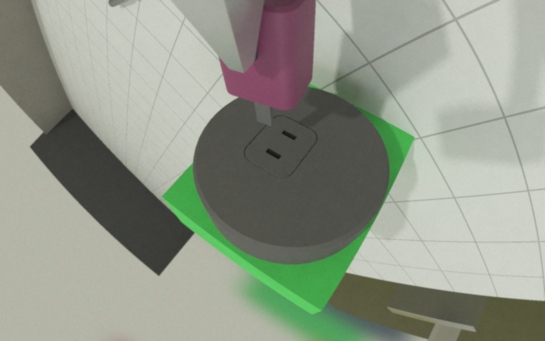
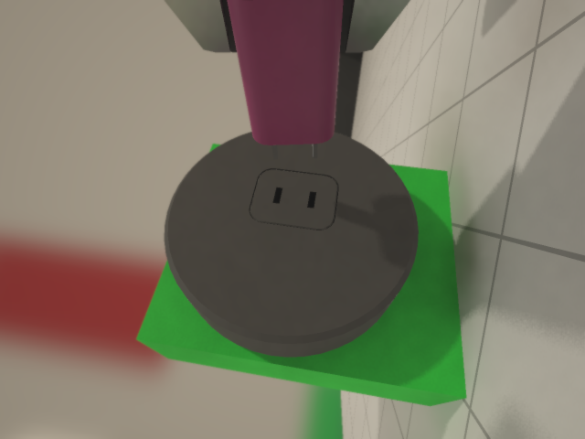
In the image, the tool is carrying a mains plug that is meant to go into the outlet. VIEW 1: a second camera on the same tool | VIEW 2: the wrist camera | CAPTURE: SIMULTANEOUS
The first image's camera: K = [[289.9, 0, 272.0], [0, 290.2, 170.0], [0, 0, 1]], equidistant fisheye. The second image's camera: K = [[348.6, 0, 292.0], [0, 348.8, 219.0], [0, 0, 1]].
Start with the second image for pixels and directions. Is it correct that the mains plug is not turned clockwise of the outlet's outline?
Yes
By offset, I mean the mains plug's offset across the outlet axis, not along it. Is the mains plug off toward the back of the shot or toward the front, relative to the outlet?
Toward the back
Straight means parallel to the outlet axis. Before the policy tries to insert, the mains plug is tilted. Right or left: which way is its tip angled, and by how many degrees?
Right, 2 degrees
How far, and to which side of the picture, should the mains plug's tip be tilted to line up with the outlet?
2° to the left
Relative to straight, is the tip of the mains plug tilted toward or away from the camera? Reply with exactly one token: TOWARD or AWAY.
TOWARD
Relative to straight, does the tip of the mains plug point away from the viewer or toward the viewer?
toward
